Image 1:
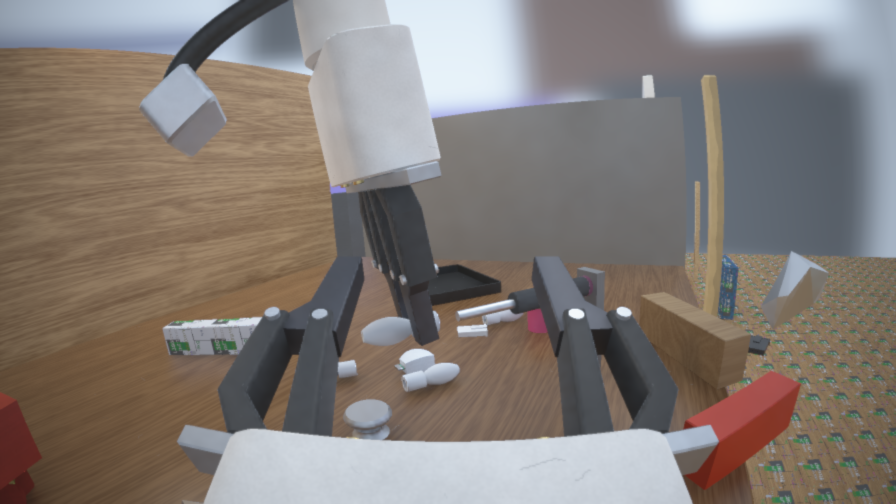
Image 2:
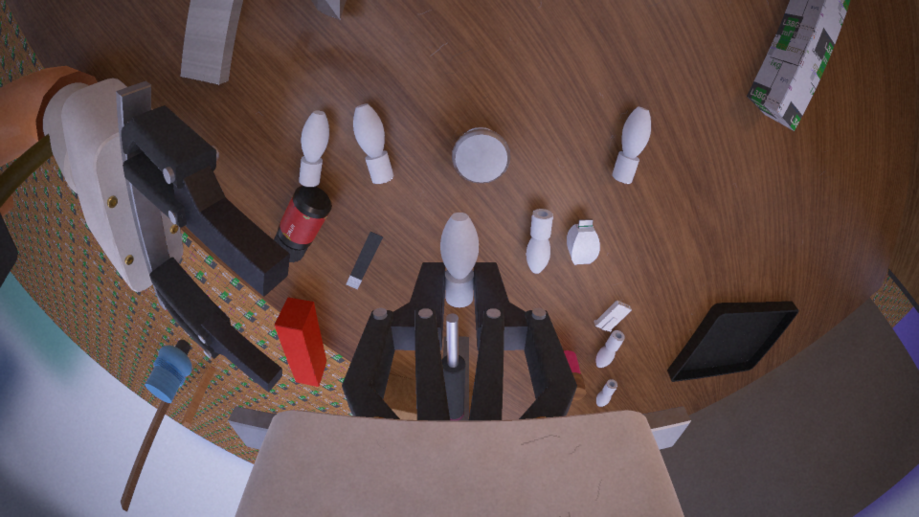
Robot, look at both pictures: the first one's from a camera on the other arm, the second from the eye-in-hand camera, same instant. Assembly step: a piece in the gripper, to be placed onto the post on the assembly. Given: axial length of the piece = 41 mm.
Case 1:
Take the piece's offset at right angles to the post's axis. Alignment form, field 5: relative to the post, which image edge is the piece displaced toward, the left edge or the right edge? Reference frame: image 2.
Right edge
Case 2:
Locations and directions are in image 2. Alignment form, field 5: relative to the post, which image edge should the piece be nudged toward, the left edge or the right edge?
Left edge
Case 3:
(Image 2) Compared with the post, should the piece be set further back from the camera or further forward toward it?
Further forward
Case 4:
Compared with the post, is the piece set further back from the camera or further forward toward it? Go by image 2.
Further back
